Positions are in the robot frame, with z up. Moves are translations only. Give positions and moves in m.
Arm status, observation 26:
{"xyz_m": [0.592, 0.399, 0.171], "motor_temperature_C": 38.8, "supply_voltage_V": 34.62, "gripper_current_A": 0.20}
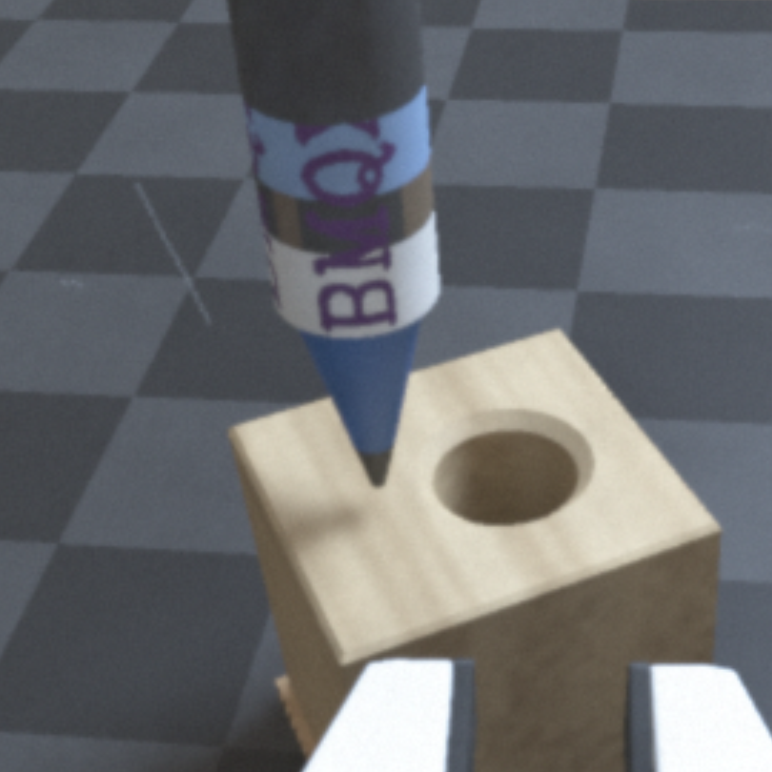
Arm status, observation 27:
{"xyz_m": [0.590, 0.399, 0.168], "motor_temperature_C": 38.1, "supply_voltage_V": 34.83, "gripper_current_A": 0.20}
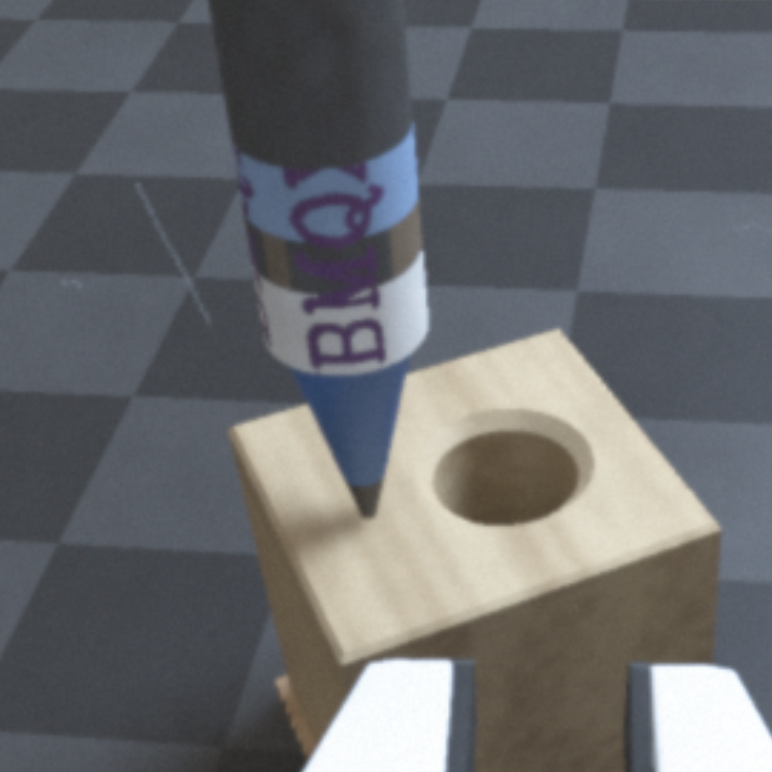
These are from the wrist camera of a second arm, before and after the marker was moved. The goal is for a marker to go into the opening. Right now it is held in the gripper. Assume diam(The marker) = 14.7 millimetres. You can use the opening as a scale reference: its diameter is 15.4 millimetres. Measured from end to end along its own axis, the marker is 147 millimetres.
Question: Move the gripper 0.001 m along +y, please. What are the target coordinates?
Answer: [0.590, 0.400, 0.168]
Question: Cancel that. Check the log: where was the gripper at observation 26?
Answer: [0.592, 0.399, 0.171]
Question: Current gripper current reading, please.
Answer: 0.20 A
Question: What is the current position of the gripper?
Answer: [0.590, 0.399, 0.168]
